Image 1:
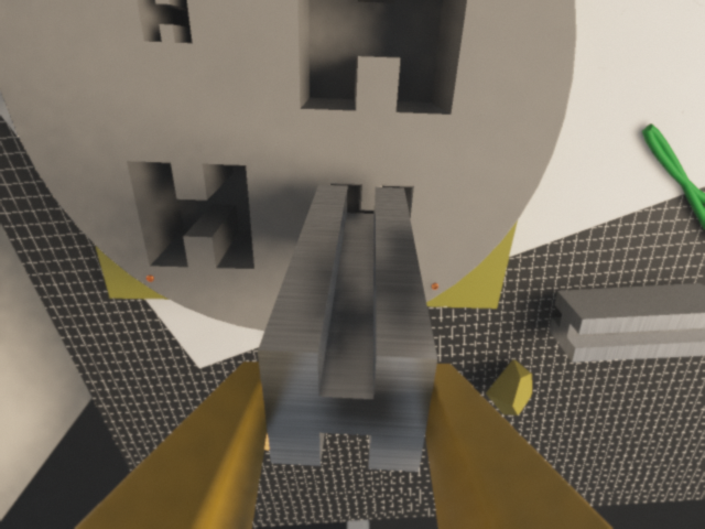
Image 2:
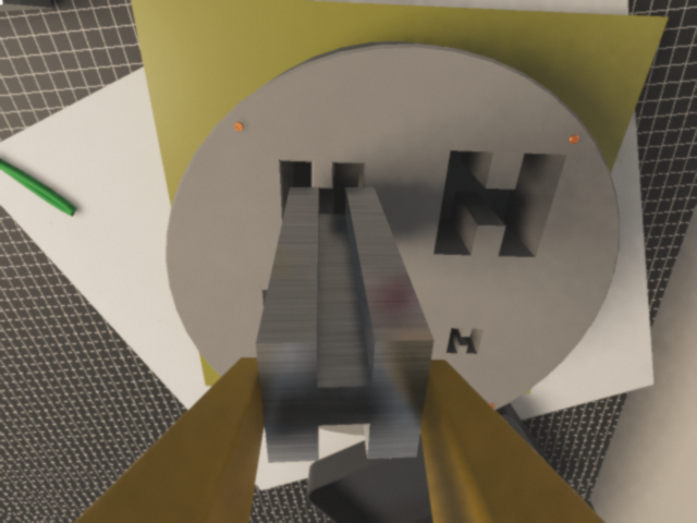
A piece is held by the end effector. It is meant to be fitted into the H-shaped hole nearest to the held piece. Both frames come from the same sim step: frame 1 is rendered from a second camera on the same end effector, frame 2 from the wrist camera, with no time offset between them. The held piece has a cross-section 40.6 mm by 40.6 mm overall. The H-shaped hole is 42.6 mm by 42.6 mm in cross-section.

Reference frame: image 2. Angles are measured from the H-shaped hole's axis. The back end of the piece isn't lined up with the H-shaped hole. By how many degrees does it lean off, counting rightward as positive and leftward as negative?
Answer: +3°
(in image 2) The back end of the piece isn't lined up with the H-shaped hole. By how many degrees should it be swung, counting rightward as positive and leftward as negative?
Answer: -3°
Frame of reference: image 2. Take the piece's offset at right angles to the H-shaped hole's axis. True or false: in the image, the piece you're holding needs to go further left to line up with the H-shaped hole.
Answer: True
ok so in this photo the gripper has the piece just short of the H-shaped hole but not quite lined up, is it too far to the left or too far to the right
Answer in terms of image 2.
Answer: too far to the right
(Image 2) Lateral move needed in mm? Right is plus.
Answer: -6.2 mm
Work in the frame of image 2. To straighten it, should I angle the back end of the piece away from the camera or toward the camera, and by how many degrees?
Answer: Away from the camera, 2 degrees
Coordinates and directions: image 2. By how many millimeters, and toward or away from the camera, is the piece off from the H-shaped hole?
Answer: 5.6 mm away from the camera.
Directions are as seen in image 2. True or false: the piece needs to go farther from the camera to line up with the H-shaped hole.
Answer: False
